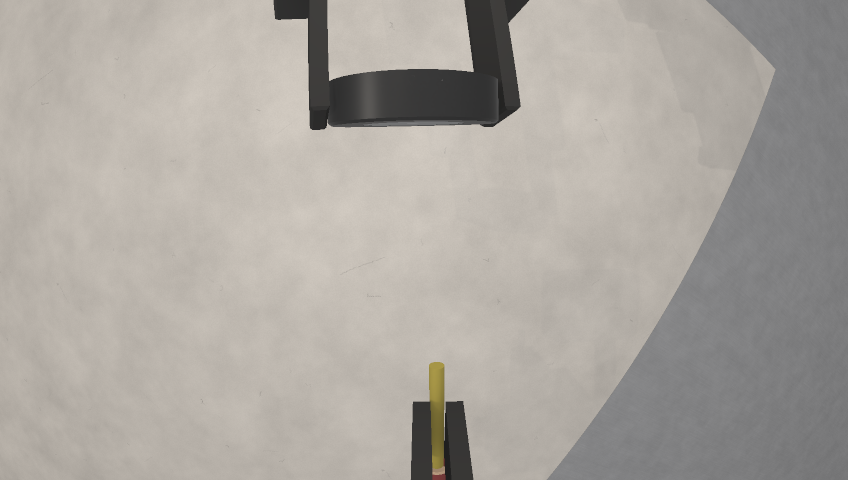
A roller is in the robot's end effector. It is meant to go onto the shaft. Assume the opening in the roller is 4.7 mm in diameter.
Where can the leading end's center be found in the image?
(413, 123)
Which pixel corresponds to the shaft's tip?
(436, 365)
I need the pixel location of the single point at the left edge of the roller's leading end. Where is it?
(329, 126)
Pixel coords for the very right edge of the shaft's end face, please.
(444, 365)
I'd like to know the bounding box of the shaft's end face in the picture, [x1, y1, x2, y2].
[429, 361, 444, 369]
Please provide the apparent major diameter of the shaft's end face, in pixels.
15 px
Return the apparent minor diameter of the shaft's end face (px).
7 px
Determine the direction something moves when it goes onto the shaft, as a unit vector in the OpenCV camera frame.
[0.02, 0.97, 0.23]
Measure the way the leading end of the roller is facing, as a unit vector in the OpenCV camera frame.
[0.02, 0.97, 0.22]
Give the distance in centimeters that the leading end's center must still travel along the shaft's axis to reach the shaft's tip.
6.7 cm
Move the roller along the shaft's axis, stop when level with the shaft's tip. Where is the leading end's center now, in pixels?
(417, 335)
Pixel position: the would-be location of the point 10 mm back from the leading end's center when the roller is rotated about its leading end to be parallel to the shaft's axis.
(412, 90)
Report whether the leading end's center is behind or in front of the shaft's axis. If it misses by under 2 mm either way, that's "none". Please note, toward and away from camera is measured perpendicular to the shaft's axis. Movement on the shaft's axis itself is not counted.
behind
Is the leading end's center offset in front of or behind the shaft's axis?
behind
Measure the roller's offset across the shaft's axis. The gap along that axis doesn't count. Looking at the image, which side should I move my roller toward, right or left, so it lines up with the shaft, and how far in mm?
Right, 6 mm
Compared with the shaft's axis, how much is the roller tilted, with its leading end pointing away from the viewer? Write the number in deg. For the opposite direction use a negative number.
0
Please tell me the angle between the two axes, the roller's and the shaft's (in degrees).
0°
